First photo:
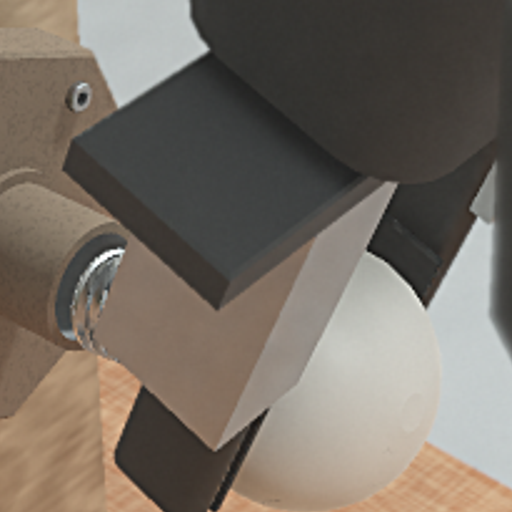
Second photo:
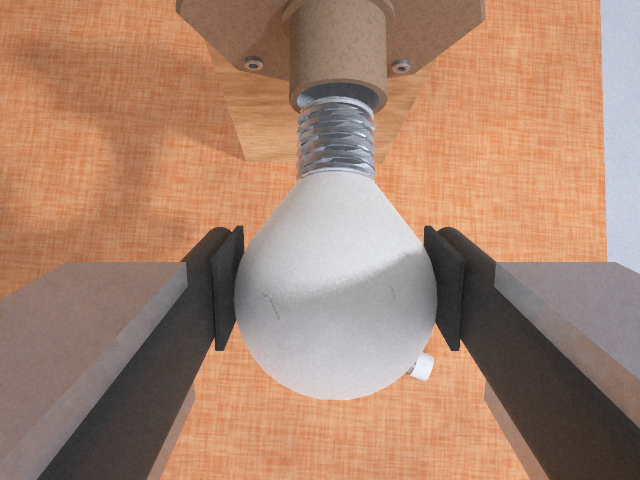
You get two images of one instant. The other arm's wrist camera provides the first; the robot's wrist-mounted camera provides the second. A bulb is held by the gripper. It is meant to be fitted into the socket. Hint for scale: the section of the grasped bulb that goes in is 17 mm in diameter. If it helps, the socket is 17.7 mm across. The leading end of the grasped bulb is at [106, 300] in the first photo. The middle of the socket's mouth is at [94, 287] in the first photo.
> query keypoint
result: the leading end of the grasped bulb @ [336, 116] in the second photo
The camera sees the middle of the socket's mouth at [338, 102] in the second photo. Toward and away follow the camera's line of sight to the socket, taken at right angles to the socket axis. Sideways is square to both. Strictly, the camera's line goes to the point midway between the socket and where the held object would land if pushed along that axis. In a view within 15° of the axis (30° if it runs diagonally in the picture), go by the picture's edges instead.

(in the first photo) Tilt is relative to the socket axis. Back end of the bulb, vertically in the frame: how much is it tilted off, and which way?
5°, up

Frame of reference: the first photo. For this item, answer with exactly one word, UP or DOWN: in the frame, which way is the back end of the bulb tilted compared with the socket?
UP

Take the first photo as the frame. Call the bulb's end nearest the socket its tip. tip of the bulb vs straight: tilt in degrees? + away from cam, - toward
+6°

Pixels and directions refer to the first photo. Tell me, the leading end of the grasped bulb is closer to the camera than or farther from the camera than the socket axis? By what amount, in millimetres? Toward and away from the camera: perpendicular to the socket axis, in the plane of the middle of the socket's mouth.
0.5 mm farther
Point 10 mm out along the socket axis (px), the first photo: [142, 310]
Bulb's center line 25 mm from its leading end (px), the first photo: [228, 344]
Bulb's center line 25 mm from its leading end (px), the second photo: [335, 225]
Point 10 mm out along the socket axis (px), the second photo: [338, 146]
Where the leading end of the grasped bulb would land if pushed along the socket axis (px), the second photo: [336, 104]
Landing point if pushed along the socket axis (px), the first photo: [93, 293]
